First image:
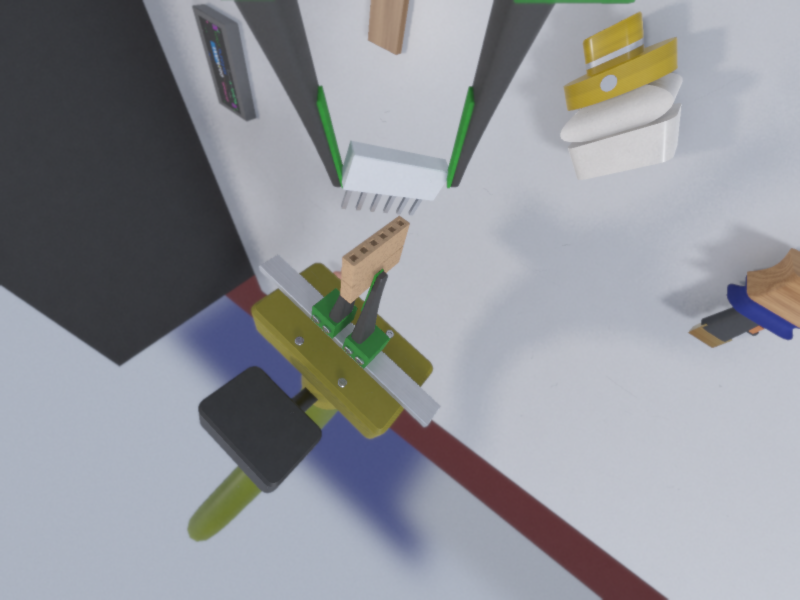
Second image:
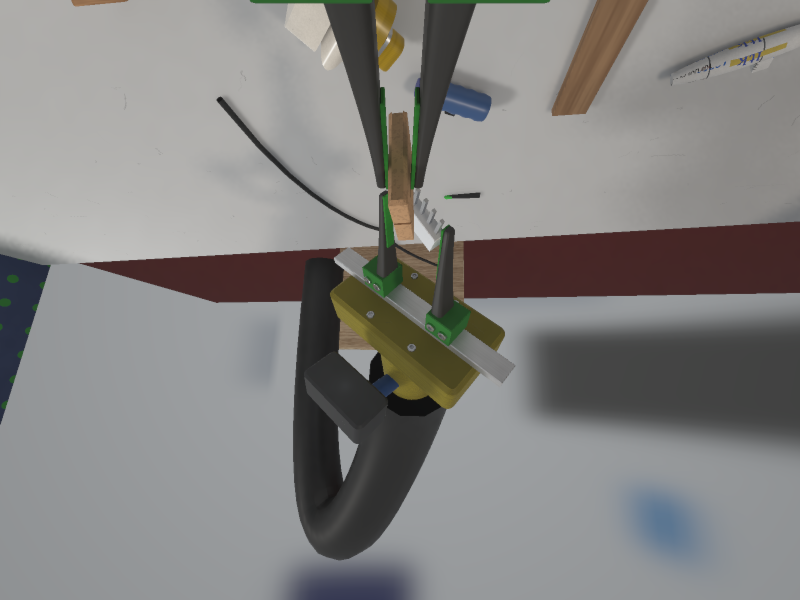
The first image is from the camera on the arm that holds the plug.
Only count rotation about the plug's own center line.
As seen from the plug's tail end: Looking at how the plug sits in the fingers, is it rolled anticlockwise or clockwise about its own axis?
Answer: Anticlockwise
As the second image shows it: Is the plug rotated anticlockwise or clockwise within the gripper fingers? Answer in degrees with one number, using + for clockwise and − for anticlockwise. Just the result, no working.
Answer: +13
